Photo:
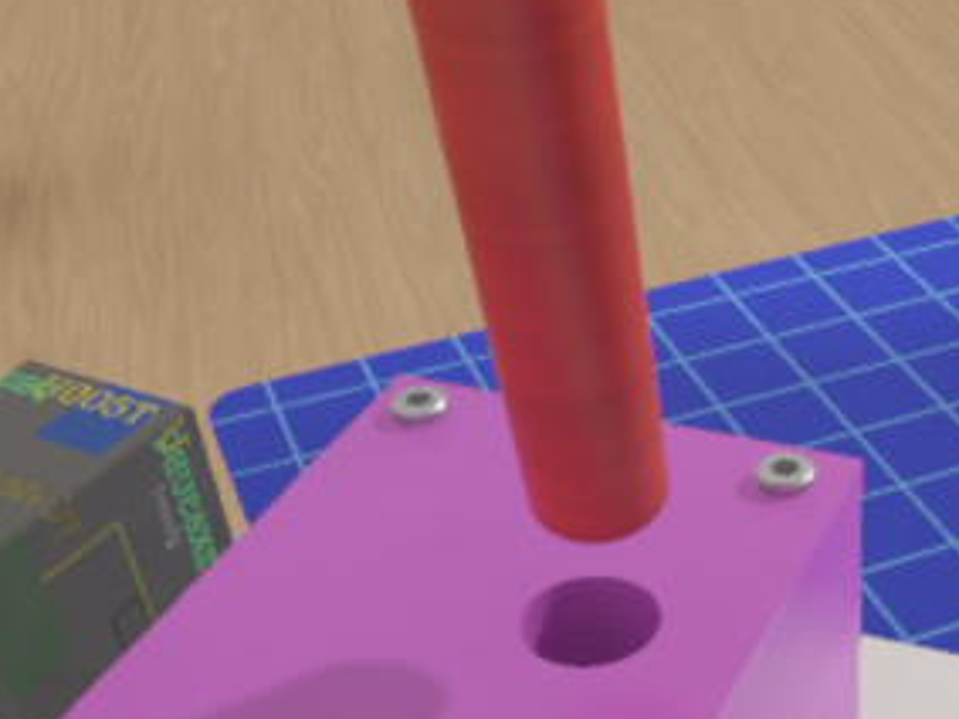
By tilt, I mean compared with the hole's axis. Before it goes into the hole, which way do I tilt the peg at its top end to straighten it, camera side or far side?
Far side

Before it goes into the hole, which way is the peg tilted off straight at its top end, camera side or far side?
Camera side

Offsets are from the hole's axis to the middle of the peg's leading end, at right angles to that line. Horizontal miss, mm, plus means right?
1.9 mm

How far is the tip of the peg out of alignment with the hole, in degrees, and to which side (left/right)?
3 degrees, right
